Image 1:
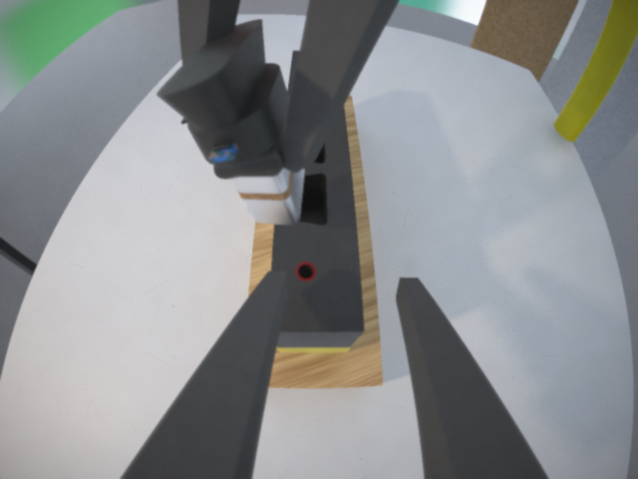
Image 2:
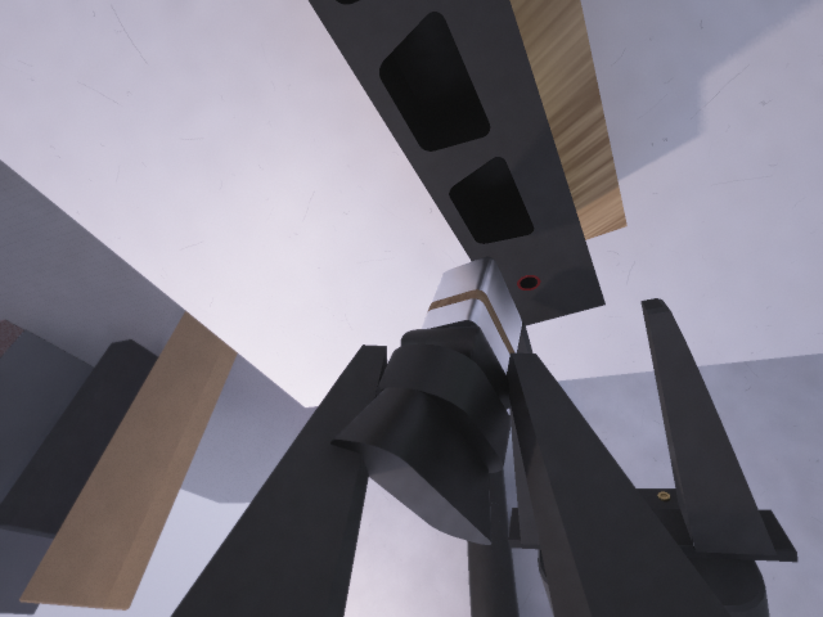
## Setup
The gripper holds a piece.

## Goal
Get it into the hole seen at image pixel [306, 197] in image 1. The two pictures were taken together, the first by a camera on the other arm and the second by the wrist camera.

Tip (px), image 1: [280, 197]
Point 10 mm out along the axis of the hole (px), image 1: [306, 184]
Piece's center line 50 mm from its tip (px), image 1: [235, 90]
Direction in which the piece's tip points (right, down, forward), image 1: [0.19, 0.57, 0.80]
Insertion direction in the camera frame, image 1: [-0.04, 0.48, 0.87]
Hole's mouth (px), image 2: [490, 208]
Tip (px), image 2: [481, 294]
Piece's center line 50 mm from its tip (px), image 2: [439, 436]
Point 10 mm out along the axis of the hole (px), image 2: [493, 228]
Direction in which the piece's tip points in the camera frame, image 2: [0.32, -0.73, 0.60]
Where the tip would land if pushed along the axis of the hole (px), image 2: [479, 252]
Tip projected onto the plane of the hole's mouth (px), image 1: [283, 224]
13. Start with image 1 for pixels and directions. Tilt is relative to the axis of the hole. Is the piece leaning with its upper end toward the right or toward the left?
Its upper end is leaning toward the left.
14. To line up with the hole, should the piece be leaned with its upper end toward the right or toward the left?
Its upper end should be leaned toward the right.
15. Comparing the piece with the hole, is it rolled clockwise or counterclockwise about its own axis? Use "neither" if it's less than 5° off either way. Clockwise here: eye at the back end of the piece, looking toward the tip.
neither
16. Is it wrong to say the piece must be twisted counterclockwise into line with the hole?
No
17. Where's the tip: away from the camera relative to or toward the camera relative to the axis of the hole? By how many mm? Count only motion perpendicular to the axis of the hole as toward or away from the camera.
Toward, 15 mm
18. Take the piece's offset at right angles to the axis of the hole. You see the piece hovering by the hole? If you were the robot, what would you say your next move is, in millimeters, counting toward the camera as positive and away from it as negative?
-15 mm
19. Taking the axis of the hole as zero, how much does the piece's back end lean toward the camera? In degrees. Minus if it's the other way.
-8.1
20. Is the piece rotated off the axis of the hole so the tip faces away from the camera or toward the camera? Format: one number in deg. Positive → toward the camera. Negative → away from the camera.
8.1
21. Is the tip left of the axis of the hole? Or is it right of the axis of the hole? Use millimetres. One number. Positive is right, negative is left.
-12
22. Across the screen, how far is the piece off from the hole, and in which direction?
12 mm to the left
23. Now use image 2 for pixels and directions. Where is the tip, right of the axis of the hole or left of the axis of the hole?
Left
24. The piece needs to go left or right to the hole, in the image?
Right
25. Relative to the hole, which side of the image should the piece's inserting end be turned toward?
Left
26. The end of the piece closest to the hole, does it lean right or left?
It leans right.
